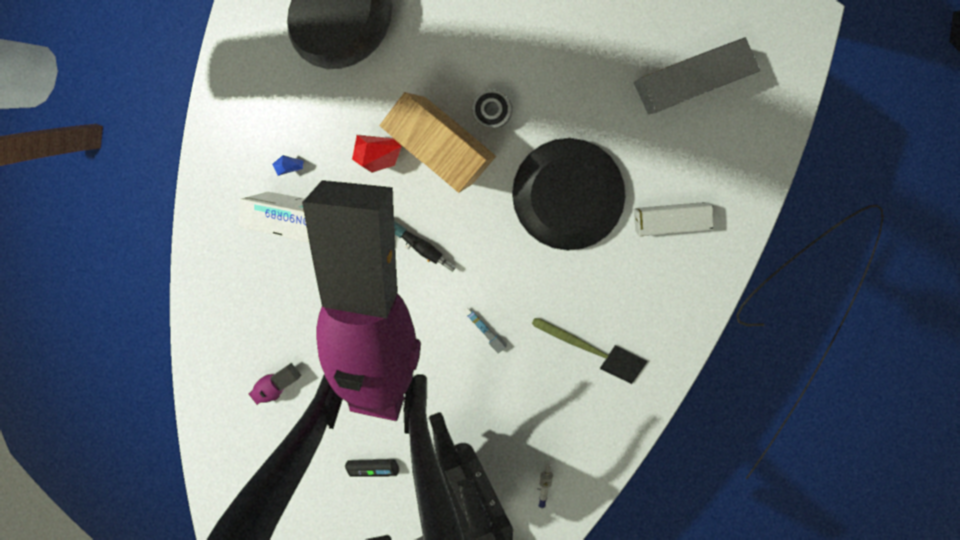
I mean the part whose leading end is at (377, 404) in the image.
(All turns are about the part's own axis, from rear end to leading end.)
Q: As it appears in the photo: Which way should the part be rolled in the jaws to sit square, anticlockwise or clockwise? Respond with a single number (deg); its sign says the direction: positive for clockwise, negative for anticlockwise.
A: -10

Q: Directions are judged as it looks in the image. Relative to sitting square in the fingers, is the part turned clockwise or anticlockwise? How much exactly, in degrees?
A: 10 degrees clockwise

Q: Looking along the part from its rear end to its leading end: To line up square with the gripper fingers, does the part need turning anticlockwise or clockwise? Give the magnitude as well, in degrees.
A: 10 degrees anticlockwise
